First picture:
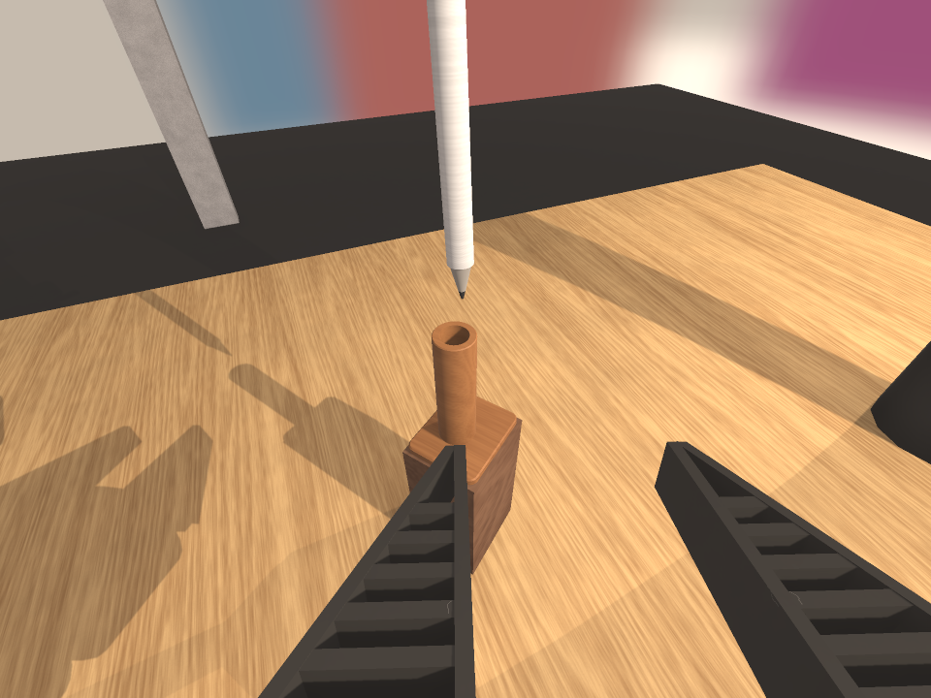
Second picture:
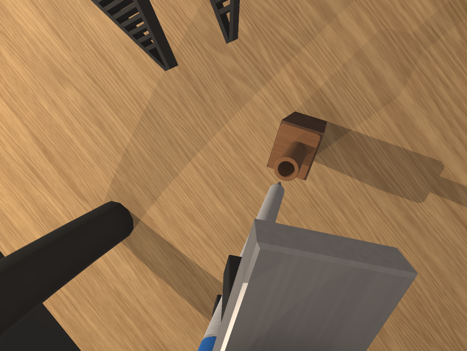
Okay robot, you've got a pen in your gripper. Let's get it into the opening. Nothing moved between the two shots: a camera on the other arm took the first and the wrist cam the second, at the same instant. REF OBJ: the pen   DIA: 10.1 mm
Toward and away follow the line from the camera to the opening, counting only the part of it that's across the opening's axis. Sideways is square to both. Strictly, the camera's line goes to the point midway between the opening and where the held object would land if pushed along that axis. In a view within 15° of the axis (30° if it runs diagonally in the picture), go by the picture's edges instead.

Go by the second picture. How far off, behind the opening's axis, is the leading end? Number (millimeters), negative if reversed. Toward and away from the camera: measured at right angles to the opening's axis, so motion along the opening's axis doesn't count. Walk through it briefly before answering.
The second picture: leading end at [279, 182], opening at [286, 169]
The first picture: leading end at [462, 298], opening at [454, 335]
Let g be the gap along the axis, d the offset away from the second picture's camera, and s the offset to the right in the second picture
s ≈ 0.9 mm
In the second picture it looks 10.4 mm out along the axis: 0.31 g + 0.95 d - 0.01 s = 10.4
In the first picture it looks 14.3 mm out along the axis: 0.76 g + 0.46 d + 0.45 s = 14.3
Solving: g = 14.5 mm, d = 6.2 mm
So: +6.2
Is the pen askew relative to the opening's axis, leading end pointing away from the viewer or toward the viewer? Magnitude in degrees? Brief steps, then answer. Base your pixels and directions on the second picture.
Leading end at [279, 182]
50 mm back along its center line: [267, 215]
If it were straight, that would be at [263, 211]
The difference has a component of 1.4 px away from the viewer
At about 1.61 px/mm, that's 1.4 / 1.61 = 0.9 mm
Its rear end leans asin(0.9 / 50) = 1° that way, so its leading end points toward the viewer
So: toward, 1°
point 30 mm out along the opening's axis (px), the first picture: [452, 271]
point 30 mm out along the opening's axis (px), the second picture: [278, 181]
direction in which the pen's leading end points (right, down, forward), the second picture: [0.29, -0.34, 0.90]
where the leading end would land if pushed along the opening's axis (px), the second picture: [283, 176]
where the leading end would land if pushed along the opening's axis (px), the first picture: [462, 326]
